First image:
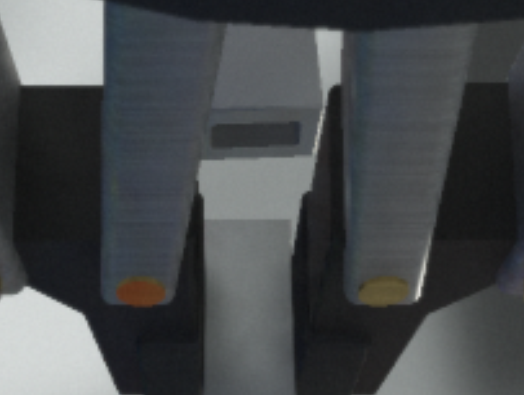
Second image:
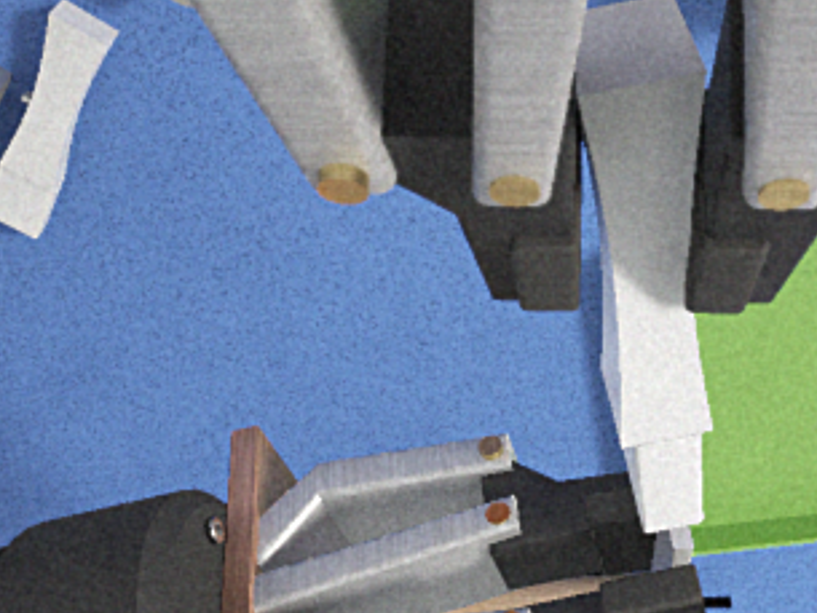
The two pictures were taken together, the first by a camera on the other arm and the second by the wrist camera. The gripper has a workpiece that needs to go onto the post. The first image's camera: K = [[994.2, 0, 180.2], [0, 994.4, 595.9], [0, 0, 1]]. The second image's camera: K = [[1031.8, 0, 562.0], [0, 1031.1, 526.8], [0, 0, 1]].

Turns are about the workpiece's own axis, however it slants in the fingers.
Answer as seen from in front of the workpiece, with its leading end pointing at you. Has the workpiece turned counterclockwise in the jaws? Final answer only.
no

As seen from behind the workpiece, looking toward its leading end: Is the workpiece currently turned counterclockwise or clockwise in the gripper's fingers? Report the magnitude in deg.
10.3° counterclockwise

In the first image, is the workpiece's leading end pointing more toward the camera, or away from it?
toward

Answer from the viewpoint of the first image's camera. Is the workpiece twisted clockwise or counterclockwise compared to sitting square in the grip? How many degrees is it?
10.3° clockwise

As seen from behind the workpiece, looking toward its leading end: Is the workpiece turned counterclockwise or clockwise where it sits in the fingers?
counterclockwise
